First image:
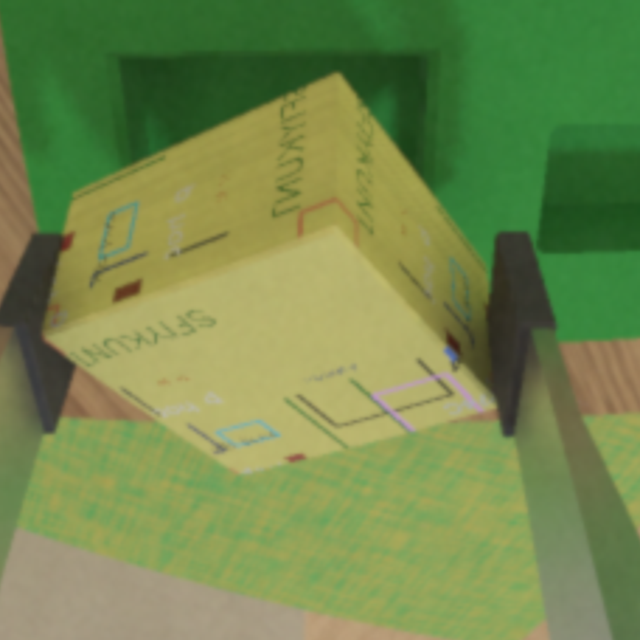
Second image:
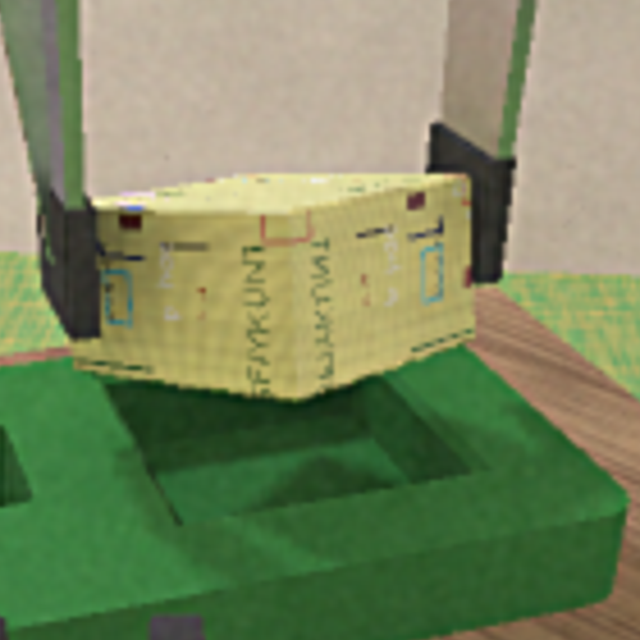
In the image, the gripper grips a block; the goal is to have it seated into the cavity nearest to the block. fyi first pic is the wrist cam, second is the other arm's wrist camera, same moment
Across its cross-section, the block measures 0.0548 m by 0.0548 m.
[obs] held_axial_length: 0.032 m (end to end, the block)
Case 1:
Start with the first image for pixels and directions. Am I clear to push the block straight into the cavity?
No. Tilt the block's tail end 15° toward the viewer, pivoting on its leading end. Roll it 30° clockwise, as seen from its tail end. Move the block 0.23 cm to the left and 0.29 cm away from the viewer. Then slide it straight in.
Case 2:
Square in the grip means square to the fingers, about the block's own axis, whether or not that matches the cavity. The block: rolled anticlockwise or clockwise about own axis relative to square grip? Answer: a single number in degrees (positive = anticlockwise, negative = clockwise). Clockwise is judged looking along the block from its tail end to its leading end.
30
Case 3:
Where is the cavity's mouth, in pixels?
(276, 194)
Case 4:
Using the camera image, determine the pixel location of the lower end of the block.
(285, 229)
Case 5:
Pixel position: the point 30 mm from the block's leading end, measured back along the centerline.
(276, 370)
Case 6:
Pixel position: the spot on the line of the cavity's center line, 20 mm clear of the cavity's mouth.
(270, 254)
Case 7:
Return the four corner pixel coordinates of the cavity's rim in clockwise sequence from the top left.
(116, 62), (429, 59), (417, 307), (150, 307)
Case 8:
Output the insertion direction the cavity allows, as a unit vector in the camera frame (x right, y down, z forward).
[0.00, -0.48, 0.88]
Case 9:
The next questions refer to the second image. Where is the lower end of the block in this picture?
(274, 356)
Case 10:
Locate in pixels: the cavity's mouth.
(279, 418)
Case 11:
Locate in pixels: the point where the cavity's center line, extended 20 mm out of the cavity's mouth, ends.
(282, 328)
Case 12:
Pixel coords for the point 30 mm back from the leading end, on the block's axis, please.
(266, 198)
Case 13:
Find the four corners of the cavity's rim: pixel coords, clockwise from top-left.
(103, 376), (354, 339), (478, 466), (185, 518)
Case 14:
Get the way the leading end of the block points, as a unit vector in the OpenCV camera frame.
[0.07, 0.96, 0.28]
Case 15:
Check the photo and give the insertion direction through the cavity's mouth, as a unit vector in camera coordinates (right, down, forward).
[0.01, 0.86, 0.51]
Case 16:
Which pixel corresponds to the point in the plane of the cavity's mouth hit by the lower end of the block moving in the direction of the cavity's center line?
(271, 426)
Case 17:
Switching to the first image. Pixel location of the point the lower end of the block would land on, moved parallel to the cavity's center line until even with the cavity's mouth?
(289, 183)
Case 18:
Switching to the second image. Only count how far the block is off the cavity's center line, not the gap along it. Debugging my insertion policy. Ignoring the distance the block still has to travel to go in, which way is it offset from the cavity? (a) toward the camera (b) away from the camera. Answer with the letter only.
a
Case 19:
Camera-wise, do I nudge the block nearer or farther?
farther
